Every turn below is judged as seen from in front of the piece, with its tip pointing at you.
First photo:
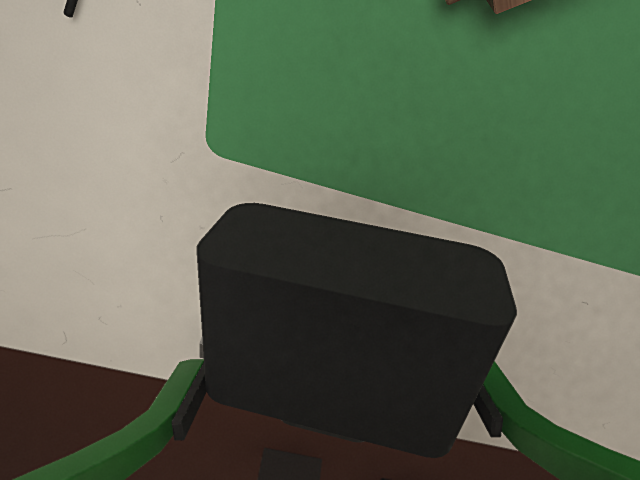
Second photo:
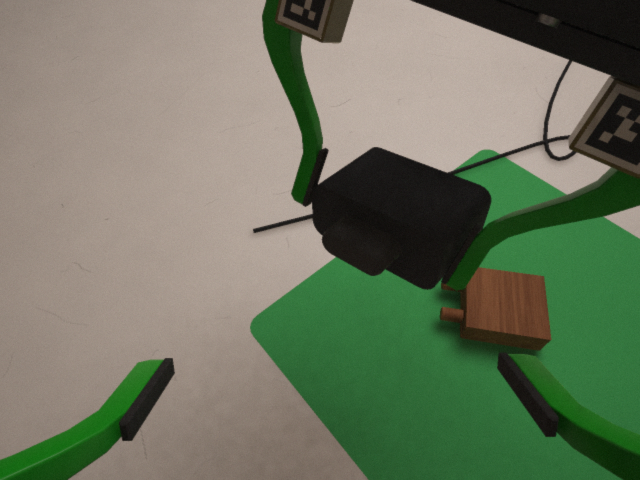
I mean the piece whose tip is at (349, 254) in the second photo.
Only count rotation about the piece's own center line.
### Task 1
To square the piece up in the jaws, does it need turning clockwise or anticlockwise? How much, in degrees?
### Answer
11° clockwise

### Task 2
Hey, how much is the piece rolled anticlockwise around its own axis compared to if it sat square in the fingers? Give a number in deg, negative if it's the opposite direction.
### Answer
+11
